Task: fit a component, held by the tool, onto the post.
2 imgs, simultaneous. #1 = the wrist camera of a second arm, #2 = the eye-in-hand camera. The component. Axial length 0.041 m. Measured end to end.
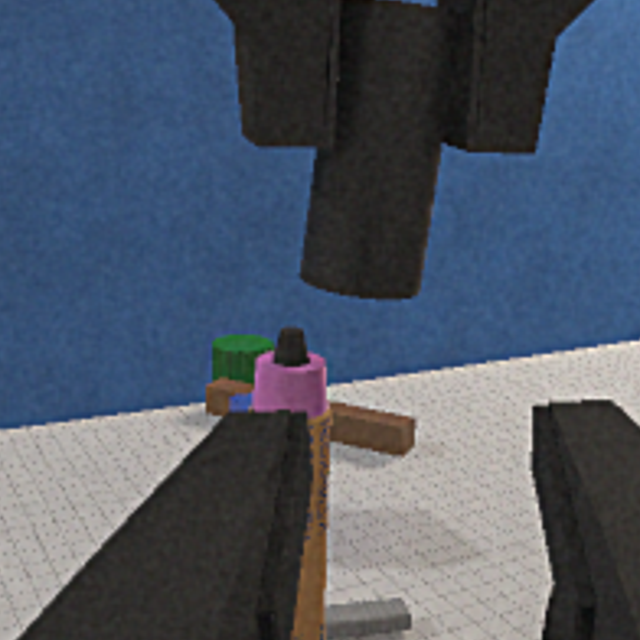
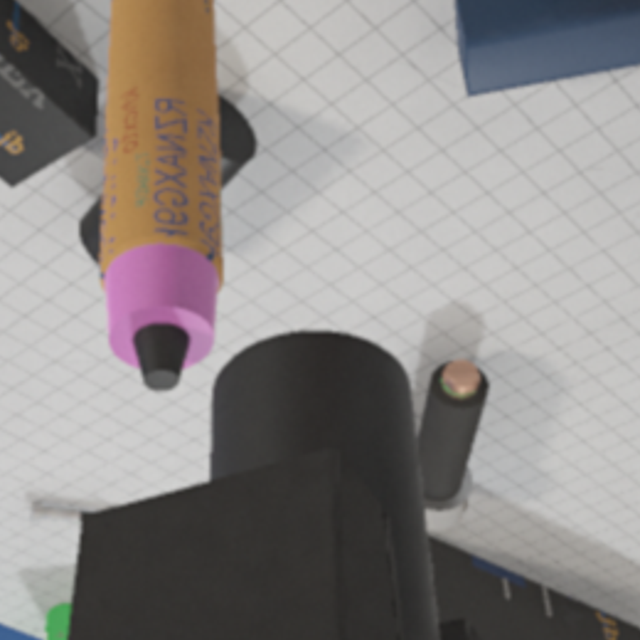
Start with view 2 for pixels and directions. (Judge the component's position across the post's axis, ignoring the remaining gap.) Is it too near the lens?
Yes
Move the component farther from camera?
Yes
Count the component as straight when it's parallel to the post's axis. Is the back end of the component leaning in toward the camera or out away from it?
toward
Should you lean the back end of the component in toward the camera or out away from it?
away
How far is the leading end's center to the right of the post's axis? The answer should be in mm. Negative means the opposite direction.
14.2
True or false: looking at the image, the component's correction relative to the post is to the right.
False
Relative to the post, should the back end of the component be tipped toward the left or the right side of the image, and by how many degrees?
Toward the right side, 2 degrees
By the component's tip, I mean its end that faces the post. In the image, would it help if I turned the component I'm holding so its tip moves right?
No
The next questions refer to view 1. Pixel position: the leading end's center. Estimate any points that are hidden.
(359, 284)
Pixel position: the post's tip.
(291, 329)
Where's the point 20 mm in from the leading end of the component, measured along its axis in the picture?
(379, 148)
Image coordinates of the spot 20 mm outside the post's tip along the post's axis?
(295, 209)
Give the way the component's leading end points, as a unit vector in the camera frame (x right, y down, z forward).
[-0.14, 0.96, 0.25]
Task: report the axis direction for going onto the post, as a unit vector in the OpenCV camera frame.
[-0.06, 0.96, 0.28]
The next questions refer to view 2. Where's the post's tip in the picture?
(161, 381)
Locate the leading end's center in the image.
(310, 395)
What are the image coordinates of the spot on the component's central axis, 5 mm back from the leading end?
(312, 439)
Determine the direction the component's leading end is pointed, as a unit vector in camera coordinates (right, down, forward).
[0.04, -0.77, 0.63]
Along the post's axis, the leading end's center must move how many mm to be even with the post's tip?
12.1 mm
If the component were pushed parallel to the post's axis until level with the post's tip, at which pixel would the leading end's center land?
(301, 290)
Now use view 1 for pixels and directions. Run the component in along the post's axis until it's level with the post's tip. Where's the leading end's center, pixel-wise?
(356, 364)
